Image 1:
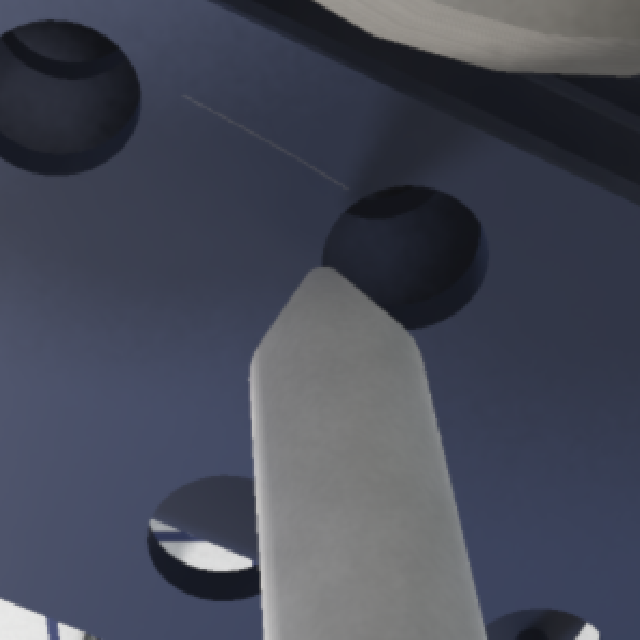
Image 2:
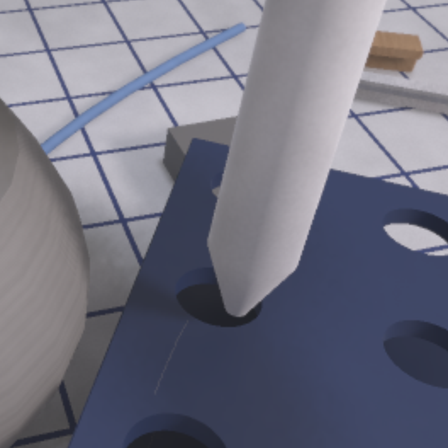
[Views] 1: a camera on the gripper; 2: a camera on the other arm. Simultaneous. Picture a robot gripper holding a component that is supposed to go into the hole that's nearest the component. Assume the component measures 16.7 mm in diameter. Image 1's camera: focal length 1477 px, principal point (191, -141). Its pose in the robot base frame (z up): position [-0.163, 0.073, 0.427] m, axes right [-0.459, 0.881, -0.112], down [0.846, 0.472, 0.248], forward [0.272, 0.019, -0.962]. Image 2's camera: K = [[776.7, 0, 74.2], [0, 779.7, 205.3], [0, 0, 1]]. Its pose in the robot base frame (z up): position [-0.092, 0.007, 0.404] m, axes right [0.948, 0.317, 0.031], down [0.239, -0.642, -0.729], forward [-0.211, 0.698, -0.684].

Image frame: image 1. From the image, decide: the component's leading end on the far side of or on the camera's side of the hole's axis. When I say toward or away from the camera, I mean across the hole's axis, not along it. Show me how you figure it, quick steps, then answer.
Image 1: tip at (323, 283), hole at (405, 259)
Image 2: tip at (235, 309), hole at (218, 296)
Let g be the gap along the axis, d the offset away from image 1's camera, and s the offset to the right in image 1
s ≈ -9.1 mm
In image 1 it looks 0.6 mm out along the axis: 0.56 g + 0.83 d + 0.04 s = 0.6
In image 2 it looks 3.8 mm across the axis (right is positive): 0.78 d - 0.63 s = 3.8
Solving: g = 5.4 mm, d = -2.5 mm
So: camera's side
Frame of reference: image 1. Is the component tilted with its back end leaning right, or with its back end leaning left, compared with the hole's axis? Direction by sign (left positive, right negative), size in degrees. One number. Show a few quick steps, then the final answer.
Tip at (323, 283)
30 mm back along its center line: (352, 490)
If it were straight, that would be at (355, 487)
The difference has a component of 2.9 px left
At about 11.63 px/mm, that's 2.9 / 11.63 = 0.2 mm
Its back end leans asin(0.2 / 30) = 0° that way
So: 0
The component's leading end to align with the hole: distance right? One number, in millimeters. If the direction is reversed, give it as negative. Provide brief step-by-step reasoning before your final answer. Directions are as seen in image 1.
Tip at (323, 283), hole at (405, 259)
Gap along the axis ≈ 5.3 mm
Pushed straight in, it lands at (318, 255)
Its miss has a component of 84.2 px left
Scale that way ≈ 9.21 px/mm
Offset = 84.2 / 9.21 = 9.1 mm
So: 9.1
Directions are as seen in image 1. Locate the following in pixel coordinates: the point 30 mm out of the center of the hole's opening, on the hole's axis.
(453, 449)
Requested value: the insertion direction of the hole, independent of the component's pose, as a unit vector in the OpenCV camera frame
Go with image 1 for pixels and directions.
[-0.01, -0.31, 0.95]
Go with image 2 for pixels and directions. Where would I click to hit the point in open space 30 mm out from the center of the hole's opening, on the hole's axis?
(247, 176)
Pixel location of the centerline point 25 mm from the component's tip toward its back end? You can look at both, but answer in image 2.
(265, 205)
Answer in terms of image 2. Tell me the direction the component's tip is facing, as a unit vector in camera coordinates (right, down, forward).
[-0.09, 0.80, 0.59]
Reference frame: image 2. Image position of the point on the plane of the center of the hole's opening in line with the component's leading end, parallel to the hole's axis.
(230, 328)
